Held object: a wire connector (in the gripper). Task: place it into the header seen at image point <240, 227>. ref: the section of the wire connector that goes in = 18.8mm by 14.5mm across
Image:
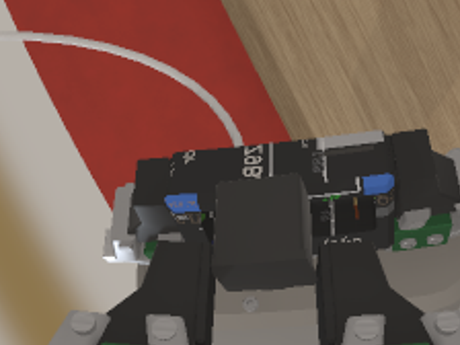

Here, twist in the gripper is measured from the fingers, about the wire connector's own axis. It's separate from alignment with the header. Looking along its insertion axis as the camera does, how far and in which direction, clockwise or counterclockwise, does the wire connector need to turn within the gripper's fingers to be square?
It needs to turn 13° clockwise in the fingers.

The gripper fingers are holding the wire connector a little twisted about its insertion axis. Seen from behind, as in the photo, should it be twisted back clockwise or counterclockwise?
Clockwise

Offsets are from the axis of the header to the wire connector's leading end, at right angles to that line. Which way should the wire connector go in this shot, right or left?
It should go left.

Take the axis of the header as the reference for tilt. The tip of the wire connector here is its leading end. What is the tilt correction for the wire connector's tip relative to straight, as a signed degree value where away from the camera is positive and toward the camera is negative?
+8°

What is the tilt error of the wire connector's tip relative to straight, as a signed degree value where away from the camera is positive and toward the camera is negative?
-8°

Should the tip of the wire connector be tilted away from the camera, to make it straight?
Yes

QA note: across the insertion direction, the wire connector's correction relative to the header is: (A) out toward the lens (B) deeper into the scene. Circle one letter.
B
